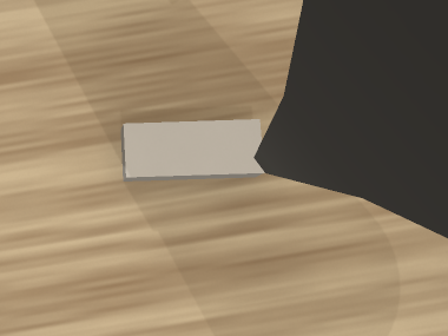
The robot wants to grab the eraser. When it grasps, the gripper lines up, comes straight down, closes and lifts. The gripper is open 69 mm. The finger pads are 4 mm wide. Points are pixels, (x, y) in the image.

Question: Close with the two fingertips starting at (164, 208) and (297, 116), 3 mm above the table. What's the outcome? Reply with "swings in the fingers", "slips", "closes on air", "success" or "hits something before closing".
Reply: slips
